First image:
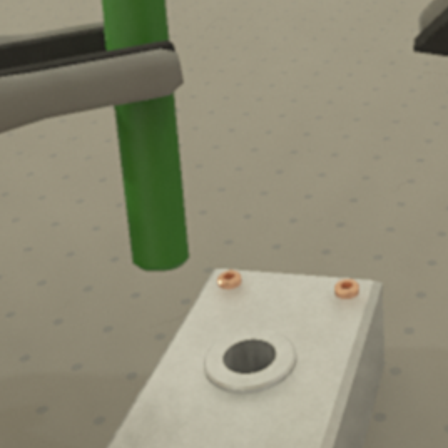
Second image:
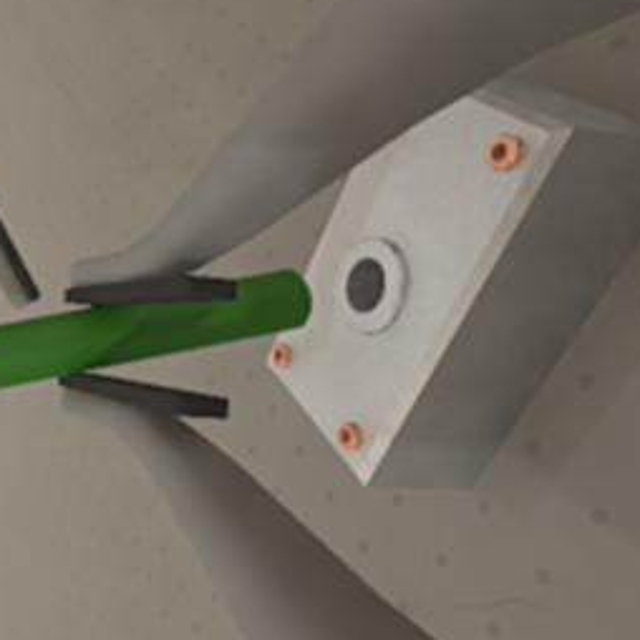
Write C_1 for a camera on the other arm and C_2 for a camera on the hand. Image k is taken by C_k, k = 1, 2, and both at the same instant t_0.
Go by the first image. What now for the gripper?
Swing the held object's back end 6° to the left and 16° toward the viewer, pivoting on its tip. Move the held object 10.6 mm to the right and 2.7 mm toward the viewer. Then slide it straight in.

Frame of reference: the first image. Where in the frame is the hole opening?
[249, 356]

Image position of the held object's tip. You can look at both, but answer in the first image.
[161, 265]

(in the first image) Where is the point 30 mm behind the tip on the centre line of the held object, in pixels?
[139, 56]

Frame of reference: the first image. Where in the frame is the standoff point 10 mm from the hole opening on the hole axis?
[241, 307]

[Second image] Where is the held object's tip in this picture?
[299, 297]

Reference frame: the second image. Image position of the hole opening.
[365, 285]

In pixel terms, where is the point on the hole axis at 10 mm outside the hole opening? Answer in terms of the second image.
[308, 280]

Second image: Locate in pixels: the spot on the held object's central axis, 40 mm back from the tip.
[19, 352]

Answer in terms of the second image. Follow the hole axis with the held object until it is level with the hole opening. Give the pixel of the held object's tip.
[414, 307]

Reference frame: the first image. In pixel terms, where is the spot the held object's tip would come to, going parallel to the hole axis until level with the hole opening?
[183, 359]

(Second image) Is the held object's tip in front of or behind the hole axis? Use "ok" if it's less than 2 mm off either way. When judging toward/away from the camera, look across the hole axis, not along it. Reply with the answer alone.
In front
